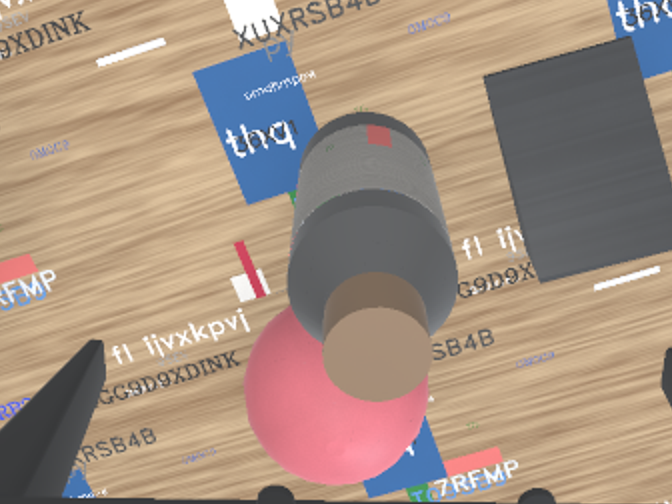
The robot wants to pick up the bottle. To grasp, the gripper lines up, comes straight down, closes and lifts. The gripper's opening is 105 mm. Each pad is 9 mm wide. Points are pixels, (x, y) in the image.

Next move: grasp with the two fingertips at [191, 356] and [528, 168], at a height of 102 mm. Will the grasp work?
No.
